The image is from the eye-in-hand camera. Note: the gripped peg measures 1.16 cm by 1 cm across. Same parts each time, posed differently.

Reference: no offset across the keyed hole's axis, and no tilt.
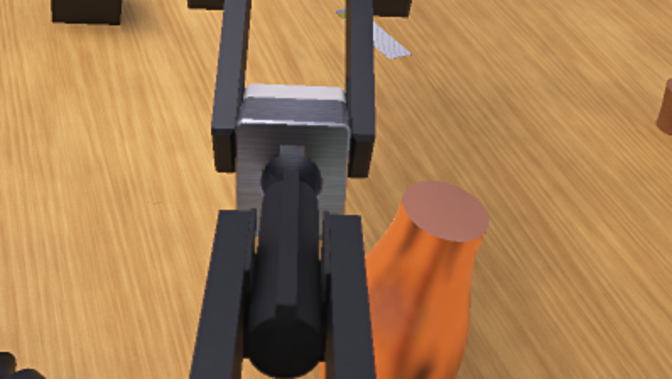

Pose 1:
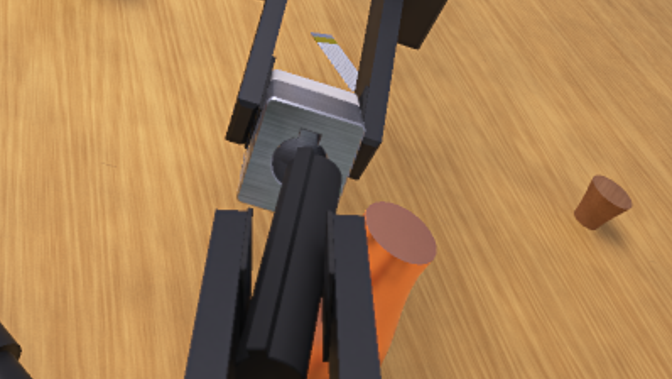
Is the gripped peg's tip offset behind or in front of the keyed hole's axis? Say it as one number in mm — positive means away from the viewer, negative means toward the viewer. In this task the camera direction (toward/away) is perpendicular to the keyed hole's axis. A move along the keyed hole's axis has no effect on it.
-7

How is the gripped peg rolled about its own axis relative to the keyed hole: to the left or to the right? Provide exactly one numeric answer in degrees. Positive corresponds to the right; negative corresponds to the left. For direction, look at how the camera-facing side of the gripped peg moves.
-30

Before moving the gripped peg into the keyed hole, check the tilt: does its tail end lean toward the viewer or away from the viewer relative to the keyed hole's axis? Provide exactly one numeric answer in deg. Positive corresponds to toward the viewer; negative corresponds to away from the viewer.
-18

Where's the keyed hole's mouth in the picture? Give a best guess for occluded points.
[299, 164]

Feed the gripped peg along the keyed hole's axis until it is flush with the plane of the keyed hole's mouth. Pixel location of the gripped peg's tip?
[311, 129]

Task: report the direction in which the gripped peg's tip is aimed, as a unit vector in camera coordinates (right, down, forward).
[0.17, -0.60, 0.78]

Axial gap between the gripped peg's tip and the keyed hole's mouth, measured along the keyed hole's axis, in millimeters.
25 mm

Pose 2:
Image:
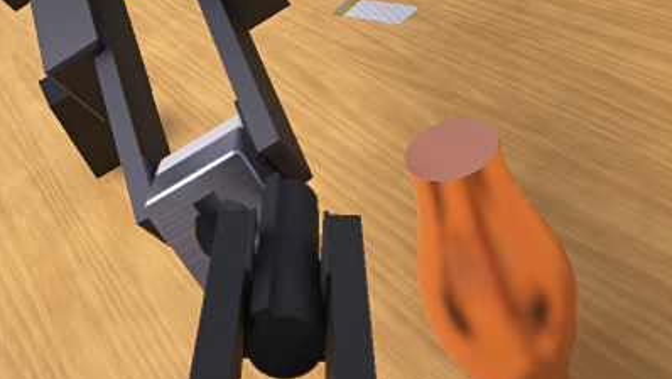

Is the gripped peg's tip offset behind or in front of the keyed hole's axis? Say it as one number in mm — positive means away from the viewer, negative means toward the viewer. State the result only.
-6

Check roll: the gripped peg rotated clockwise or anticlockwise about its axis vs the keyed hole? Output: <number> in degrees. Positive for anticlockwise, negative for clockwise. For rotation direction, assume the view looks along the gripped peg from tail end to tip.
-3

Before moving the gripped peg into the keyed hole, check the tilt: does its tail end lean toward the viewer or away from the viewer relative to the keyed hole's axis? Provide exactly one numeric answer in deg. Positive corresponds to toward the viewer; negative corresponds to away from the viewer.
-2

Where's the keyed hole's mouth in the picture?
[226, 231]

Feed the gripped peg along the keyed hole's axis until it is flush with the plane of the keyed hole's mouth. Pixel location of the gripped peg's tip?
[290, 202]

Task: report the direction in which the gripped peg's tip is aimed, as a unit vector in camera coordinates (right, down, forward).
[0.03, -0.36, 0.93]

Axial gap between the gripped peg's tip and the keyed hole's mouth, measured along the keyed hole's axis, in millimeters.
1 mm

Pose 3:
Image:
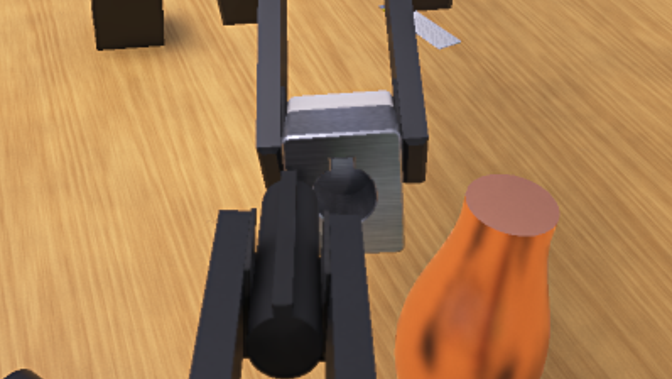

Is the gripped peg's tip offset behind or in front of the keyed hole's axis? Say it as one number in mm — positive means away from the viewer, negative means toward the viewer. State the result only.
1

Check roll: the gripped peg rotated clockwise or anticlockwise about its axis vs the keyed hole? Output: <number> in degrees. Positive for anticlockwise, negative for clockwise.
-3

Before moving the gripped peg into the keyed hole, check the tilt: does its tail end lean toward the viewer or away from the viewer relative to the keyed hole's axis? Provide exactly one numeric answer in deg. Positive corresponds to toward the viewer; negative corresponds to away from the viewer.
0

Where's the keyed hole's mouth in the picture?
[344, 196]

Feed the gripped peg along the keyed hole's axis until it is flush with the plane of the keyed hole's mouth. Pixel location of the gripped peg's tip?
[291, 197]

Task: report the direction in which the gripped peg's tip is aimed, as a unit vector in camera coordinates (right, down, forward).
[0.03, -0.36, 0.93]

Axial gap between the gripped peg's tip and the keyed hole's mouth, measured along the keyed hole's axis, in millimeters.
3 mm

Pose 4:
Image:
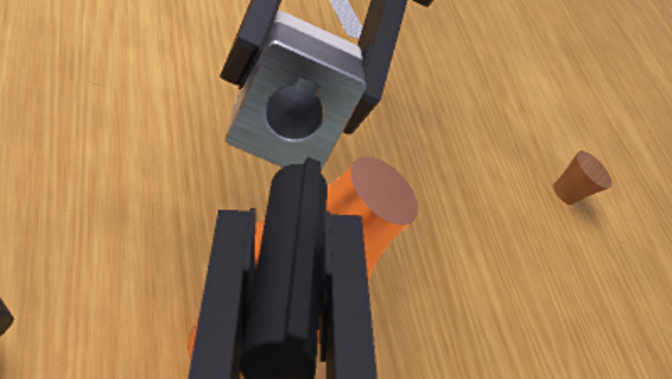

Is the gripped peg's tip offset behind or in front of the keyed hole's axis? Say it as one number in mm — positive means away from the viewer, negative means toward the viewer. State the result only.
5

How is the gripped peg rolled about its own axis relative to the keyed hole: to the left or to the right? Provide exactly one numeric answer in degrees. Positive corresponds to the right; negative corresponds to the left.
-1

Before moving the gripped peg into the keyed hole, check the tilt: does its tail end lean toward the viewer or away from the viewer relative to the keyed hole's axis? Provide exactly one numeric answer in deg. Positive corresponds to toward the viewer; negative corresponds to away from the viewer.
-7

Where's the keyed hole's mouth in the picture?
[294, 113]

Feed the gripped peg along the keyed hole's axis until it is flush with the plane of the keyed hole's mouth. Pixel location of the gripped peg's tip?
[301, 135]

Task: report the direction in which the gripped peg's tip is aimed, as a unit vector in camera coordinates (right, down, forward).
[0.08, -0.51, 0.86]

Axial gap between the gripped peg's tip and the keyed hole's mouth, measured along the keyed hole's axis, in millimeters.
23 mm

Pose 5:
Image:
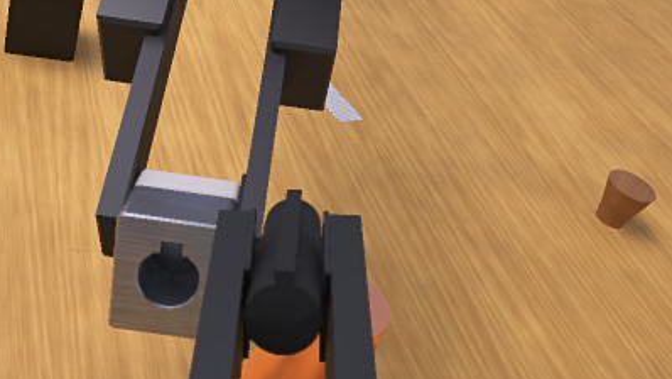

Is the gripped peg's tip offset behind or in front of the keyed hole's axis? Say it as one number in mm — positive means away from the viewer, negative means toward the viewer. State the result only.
-16

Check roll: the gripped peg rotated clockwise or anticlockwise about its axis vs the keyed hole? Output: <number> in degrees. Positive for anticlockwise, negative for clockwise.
6

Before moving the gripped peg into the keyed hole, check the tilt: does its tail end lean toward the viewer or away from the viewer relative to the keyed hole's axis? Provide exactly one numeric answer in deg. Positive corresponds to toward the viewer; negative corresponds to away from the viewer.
8

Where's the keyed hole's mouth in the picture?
[168, 279]

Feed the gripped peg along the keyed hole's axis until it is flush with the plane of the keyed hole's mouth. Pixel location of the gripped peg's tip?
[293, 221]

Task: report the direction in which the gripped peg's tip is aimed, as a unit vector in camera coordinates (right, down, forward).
[0.04, -0.18, 0.98]

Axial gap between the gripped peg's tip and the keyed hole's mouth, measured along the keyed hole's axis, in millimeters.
2 mm

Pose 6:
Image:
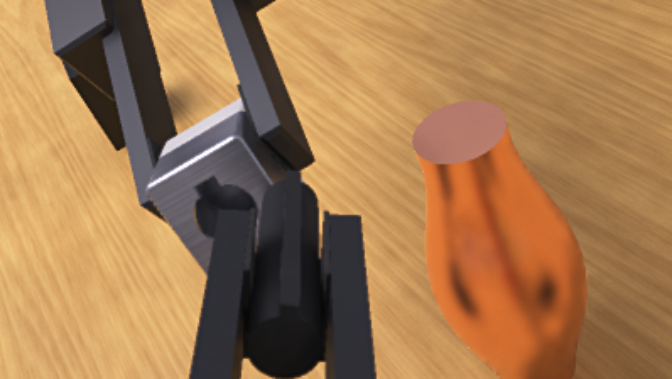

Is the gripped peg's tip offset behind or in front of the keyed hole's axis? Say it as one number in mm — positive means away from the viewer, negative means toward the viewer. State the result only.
-5

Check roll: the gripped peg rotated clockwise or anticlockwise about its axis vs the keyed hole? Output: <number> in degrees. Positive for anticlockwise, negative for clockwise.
-38

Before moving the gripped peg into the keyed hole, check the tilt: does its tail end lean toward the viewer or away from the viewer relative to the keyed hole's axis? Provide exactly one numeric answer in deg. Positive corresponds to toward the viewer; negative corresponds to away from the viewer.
0

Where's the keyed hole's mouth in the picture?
[226, 214]

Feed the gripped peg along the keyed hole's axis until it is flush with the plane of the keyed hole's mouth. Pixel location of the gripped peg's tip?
[290, 196]

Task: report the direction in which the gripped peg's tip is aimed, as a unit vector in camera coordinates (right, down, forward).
[0.03, -0.36, 0.93]

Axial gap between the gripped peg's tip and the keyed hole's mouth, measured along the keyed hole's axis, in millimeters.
4 mm

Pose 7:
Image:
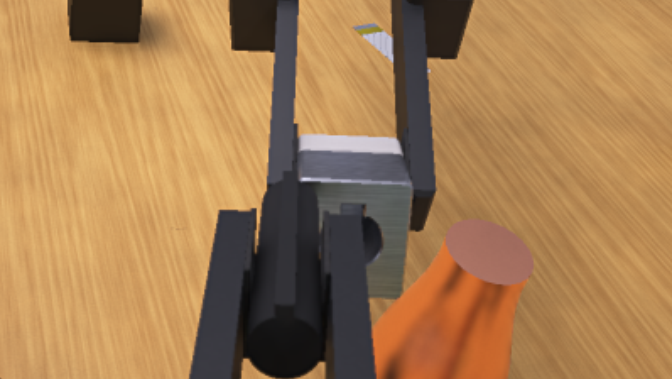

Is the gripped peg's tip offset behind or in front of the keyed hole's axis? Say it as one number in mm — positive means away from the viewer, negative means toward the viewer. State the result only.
-9

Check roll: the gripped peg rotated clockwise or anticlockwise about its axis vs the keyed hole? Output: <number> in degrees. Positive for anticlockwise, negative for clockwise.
1

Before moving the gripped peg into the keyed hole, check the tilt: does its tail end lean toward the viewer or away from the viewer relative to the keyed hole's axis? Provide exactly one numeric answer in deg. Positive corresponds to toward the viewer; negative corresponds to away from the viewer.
0

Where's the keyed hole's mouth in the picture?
[351, 241]

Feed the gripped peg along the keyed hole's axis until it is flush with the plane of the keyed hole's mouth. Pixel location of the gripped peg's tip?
[290, 198]

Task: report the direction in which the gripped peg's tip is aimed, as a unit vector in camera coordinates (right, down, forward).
[0.03, -0.36, 0.93]

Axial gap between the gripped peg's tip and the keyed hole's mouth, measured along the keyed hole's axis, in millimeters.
2 mm
